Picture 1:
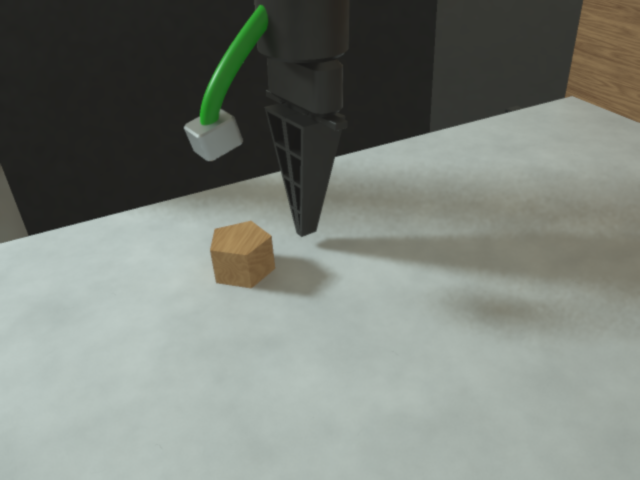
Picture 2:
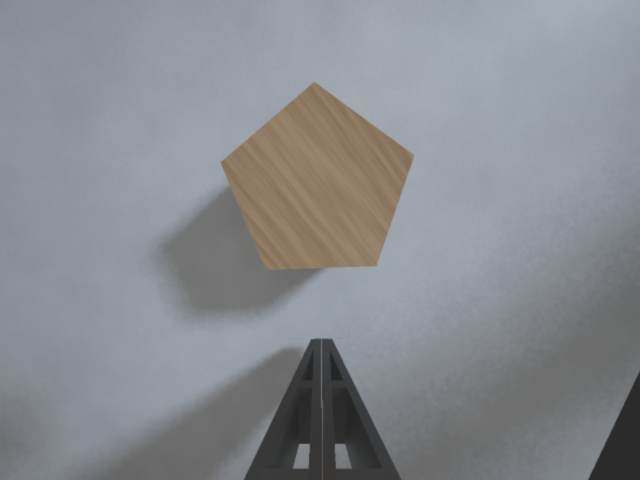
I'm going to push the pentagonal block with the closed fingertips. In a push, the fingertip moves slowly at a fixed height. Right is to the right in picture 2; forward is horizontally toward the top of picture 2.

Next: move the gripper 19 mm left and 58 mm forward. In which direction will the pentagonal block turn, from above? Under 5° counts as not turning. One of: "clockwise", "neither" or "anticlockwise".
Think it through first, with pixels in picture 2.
The push goes from [321, 356] to [271, 215].
In picture 2, it goes mostly up.
The center of mass is at [318, 188].
The push's line passes left of the center of mass.
Pushing up, left of the center of mass, turns it clockwise.
Answer: clockwise

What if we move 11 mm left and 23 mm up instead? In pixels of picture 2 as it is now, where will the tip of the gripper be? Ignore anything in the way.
[289, 397]
